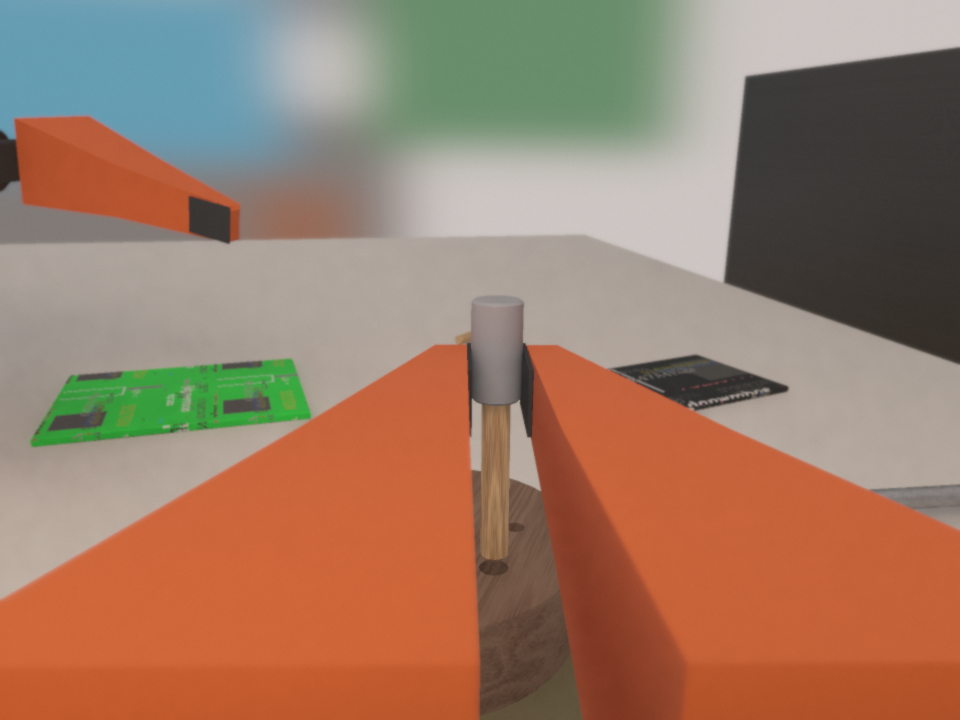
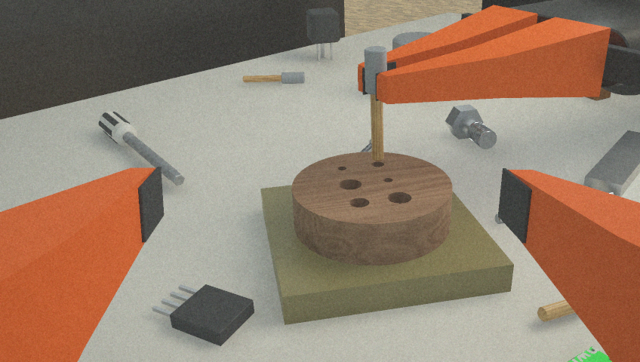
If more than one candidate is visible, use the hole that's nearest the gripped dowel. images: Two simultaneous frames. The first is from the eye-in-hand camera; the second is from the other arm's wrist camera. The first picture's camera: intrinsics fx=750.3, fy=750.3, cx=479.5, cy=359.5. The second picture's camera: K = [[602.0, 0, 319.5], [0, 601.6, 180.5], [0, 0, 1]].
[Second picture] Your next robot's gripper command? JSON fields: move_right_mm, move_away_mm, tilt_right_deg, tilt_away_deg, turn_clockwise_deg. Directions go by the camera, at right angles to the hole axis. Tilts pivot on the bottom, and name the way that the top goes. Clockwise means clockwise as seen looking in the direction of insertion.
{"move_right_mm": 0.1, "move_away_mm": -0.1, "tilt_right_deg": 1, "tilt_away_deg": 1, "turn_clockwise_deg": 0}
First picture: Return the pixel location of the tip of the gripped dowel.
(494, 556)
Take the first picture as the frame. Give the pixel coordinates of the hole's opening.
(493, 567)
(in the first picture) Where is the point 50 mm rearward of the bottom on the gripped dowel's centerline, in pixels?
(497, 306)
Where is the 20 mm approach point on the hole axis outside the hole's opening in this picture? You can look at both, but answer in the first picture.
(495, 474)
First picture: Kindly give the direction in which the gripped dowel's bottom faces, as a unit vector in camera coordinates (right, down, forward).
[-0.01, 0.97, 0.26]
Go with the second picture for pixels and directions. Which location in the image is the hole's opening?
(378, 164)
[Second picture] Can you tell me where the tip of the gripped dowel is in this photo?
(377, 159)
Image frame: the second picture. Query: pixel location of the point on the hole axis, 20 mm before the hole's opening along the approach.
(378, 123)
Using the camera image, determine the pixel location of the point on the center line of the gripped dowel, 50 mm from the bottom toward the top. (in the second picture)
(375, 51)
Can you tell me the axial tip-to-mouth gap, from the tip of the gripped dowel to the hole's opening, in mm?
2.4 mm
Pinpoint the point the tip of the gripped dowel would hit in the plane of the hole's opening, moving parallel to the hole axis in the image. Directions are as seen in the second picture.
(377, 164)
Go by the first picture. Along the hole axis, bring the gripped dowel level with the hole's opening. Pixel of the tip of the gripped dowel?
(494, 567)
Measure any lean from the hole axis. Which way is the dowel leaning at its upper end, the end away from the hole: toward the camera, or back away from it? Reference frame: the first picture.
Back away from it
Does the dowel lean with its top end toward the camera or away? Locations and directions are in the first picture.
away
